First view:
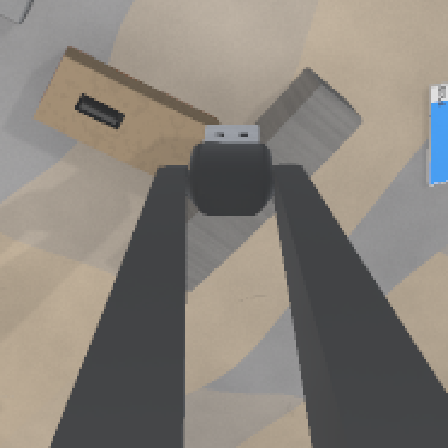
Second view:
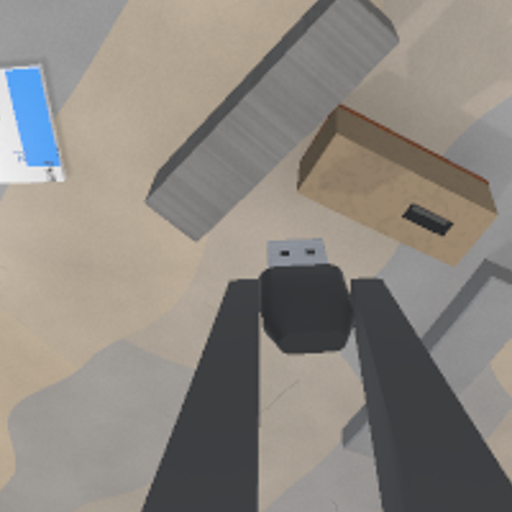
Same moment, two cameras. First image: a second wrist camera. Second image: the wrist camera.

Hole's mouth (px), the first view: (100, 111)
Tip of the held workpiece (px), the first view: (231, 133)
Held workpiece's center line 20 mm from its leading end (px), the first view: (230, 173)
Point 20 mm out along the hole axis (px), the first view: (95, 137)
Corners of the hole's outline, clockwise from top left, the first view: (82, 92), (126, 114), (117, 130), (73, 108)
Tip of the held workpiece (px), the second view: (294, 247)
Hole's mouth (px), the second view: (428, 220)
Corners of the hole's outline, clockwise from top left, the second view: (412, 202), (454, 223), (443, 237), (401, 216)
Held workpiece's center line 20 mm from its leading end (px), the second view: (305, 301)
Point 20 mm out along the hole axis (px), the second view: (437, 274)
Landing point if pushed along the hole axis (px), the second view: (298, 210)
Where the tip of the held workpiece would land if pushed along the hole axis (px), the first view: (223, 115)
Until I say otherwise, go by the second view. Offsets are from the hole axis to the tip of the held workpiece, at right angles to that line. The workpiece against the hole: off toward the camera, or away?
toward the camera
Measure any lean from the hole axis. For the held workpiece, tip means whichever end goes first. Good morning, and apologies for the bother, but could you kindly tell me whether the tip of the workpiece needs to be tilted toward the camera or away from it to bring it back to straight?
Toward
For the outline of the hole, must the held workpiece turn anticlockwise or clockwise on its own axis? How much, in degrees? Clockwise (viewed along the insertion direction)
28 degrees clockwise
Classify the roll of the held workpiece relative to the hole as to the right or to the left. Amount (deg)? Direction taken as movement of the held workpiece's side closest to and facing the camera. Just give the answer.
28 degrees left
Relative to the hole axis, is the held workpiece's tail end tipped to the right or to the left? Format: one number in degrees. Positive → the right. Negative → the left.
10
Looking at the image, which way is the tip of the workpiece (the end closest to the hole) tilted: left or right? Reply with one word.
left
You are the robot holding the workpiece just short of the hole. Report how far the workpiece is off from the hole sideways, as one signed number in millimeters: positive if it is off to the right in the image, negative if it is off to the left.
-30.3 mm
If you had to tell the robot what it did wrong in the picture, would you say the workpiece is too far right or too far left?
I'd say it's too far left.
